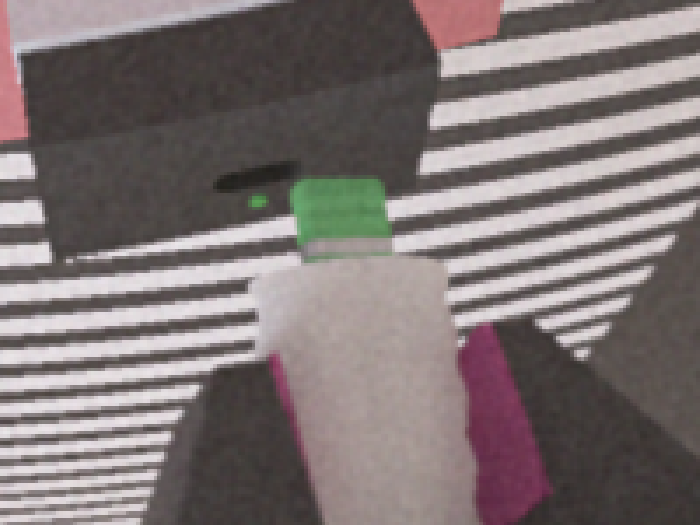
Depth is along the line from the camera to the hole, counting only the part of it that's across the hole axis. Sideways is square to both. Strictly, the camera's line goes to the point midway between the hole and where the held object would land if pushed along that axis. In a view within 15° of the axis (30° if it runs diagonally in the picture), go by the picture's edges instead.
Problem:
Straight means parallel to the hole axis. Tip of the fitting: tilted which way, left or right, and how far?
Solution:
7.8° to the right

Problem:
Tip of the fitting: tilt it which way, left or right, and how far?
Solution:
7.8° to the left

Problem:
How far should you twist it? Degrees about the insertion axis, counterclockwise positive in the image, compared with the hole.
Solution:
+17.1

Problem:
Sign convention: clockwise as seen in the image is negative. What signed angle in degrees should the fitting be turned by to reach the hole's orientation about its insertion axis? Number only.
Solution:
17.1

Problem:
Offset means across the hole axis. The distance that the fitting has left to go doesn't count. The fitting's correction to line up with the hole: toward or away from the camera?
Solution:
Away

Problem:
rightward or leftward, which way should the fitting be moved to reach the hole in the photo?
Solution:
leftward

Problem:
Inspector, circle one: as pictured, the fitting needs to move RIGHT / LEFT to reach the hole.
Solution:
Left

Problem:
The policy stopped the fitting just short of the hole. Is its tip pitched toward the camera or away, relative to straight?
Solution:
Its tip is pitched toward the camera.

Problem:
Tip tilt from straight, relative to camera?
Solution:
7.9° toward the camera.

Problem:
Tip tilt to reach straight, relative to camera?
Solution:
7.9° away from the camera.
